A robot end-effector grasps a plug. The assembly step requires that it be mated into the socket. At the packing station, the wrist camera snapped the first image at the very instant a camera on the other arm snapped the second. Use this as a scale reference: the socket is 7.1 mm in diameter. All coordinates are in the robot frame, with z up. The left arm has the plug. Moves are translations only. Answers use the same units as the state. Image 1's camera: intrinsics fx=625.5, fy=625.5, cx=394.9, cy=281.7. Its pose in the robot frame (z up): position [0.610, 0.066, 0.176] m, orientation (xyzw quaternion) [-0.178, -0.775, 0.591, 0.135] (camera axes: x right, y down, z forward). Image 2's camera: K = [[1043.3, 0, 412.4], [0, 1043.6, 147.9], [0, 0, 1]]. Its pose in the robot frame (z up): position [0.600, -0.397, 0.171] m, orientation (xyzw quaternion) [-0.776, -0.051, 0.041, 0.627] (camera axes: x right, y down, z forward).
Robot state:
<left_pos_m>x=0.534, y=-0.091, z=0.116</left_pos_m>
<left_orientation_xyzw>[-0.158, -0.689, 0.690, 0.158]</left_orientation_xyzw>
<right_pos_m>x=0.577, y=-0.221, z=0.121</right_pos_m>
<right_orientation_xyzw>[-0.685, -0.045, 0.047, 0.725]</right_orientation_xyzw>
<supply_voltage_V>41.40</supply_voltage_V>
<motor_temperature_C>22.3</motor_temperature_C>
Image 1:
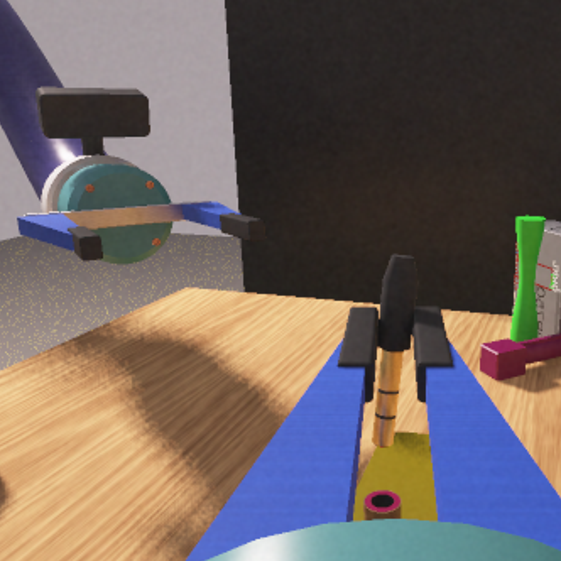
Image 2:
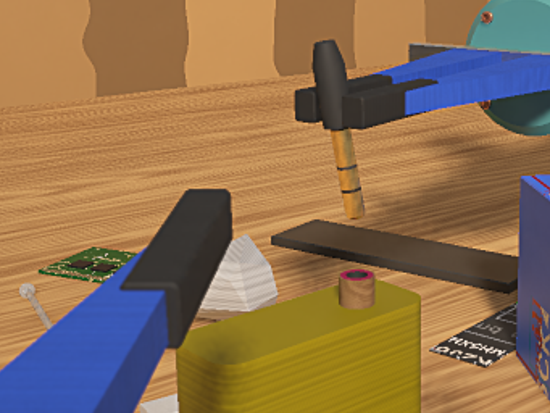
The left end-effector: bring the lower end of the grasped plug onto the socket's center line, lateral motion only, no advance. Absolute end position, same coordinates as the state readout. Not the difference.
x=0.534, y=-0.091, z=0.116
